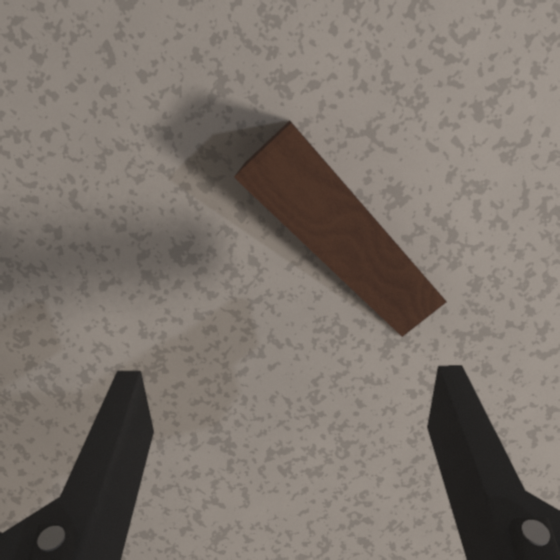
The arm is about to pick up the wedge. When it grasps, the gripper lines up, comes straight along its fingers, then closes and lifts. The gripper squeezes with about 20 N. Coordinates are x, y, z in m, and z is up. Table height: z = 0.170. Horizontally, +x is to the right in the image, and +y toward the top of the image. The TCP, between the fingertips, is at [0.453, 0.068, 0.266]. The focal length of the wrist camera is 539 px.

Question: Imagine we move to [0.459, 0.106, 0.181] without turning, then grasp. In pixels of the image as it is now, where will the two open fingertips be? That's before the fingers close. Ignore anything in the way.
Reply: [207, 204] and [398, 200]

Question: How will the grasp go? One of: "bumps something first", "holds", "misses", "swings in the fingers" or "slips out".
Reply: holds

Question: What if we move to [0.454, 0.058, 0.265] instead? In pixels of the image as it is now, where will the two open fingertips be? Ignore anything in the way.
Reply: [152, 432] and [429, 428]

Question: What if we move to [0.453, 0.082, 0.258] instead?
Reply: [151, 340] and [428, 335]

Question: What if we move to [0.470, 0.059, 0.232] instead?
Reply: [225, 373] and [454, 369]

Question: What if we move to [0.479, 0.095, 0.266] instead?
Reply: [241, 306] and [544, 301]

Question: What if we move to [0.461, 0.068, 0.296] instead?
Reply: [152, 476] and [507, 471]

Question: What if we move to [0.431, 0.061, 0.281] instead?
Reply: [45, 459] and [354, 455]
